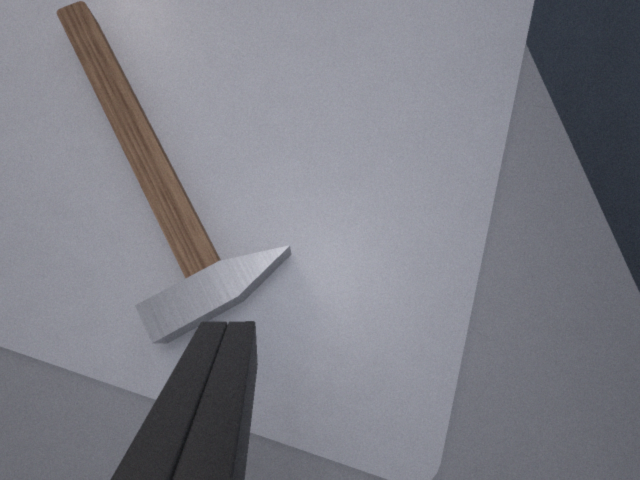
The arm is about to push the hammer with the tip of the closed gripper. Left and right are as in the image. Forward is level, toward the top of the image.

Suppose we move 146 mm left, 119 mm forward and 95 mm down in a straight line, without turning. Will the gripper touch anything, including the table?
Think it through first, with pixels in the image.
Path of the gripper's tip: (229, 344) to (15, 126)
Height above the table: 132 mm to 38 mm
Nothing is in the way.
Answer: No.
